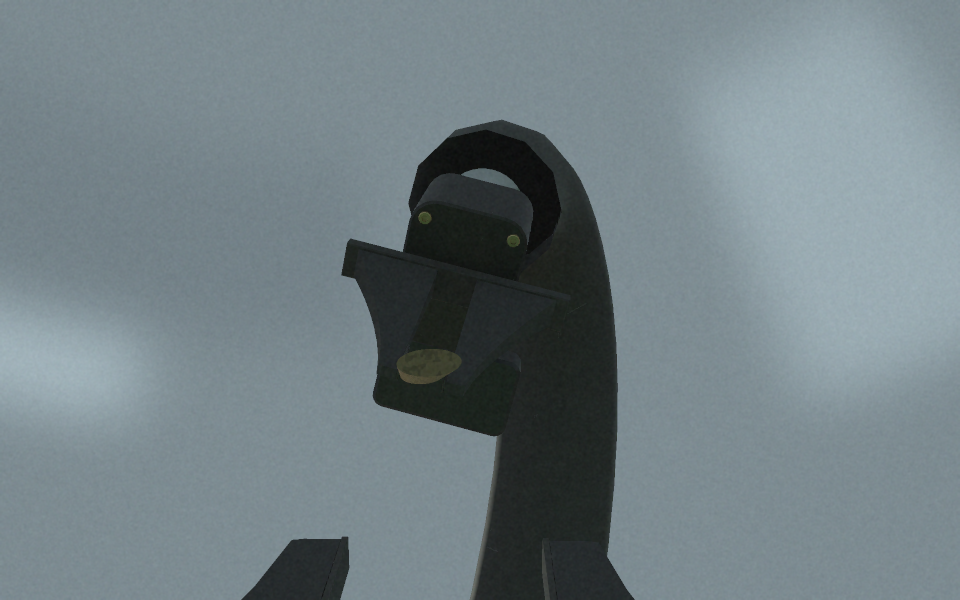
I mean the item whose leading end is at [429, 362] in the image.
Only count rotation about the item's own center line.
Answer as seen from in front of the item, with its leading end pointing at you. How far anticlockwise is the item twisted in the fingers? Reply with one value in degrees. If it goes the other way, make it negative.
18

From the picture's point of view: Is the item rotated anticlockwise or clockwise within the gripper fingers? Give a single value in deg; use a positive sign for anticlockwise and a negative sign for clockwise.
18

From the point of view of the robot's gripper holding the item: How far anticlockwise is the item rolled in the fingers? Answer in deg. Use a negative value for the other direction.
-18
